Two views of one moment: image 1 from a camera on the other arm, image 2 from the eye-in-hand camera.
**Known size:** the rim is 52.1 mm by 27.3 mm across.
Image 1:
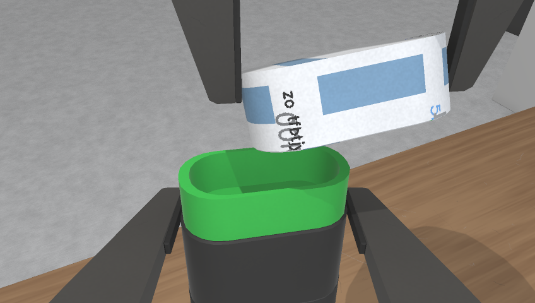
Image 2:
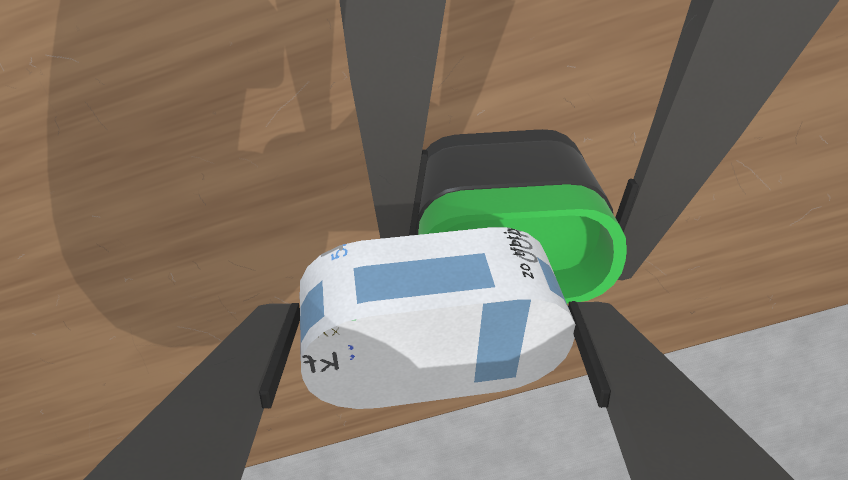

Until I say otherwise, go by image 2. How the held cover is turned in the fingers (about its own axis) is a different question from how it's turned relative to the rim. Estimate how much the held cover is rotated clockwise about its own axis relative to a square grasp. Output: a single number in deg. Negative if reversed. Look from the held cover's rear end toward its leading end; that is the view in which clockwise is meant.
1
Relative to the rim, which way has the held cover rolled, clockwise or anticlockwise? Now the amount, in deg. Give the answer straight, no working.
Clockwise, 3 degrees
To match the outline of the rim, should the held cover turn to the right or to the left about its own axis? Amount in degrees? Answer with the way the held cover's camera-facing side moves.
Left, 3 degrees
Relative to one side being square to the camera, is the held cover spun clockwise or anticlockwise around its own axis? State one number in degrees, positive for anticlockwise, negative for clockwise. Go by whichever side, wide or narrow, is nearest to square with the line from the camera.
-8
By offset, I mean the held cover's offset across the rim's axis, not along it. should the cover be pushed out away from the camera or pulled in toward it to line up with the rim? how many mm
pushed out away from the camera, 5 mm
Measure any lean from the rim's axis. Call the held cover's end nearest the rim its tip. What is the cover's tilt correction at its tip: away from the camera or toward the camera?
The tip needs 16° away from the camera.
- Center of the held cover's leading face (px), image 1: [347, 125]
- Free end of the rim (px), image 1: [265, 167]
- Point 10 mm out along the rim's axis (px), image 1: [265, 138]
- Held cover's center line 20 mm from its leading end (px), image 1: [338, 55]
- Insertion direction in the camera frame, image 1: [0.00, 0.87, 0.49]
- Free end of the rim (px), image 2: [521, 260]
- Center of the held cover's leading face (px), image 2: [425, 284]
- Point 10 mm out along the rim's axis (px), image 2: [526, 282]
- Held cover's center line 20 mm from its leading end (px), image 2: [440, 354]
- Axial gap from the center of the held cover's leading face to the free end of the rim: 14 mm
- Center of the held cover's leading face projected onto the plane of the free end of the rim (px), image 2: [425, 254]
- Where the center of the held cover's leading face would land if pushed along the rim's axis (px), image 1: [342, 165]
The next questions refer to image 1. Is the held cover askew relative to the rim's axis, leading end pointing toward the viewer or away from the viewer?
Toward
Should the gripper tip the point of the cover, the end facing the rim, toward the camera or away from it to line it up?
Away from it
